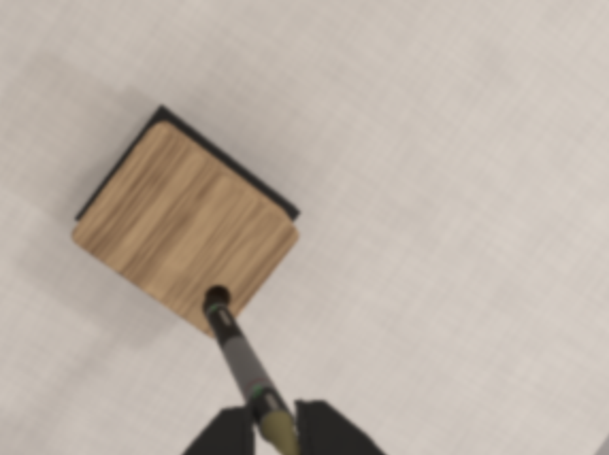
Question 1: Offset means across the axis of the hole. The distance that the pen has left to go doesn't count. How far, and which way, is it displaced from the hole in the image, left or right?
1.8 mm left
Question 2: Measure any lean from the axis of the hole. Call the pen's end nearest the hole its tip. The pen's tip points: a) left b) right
a
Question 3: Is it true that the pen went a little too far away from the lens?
Yes
